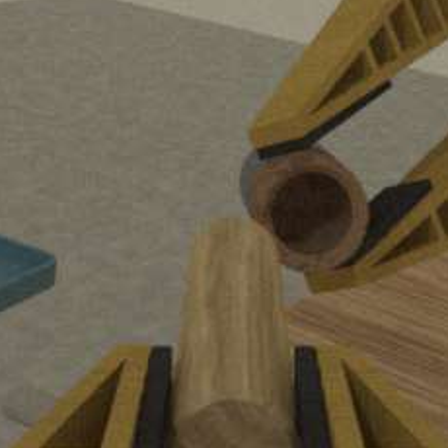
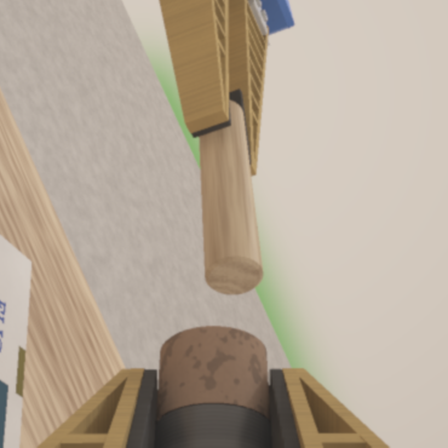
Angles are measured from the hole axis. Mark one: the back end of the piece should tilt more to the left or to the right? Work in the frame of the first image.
right
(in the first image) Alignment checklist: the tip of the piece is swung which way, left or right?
right
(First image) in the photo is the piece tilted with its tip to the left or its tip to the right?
right
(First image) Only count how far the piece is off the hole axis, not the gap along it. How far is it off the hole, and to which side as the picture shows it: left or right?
16 mm to the left
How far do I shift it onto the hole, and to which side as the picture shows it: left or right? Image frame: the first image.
16 mm to the right
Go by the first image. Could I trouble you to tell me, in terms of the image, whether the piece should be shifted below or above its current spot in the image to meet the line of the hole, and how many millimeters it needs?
Above, 1 mm
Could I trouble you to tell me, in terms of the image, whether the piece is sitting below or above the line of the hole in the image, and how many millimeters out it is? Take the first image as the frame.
Below, 1 mm
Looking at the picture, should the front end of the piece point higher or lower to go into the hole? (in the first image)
lower
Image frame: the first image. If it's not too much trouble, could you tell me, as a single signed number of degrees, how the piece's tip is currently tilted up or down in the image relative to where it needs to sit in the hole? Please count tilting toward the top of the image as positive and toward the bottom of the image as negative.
+5°
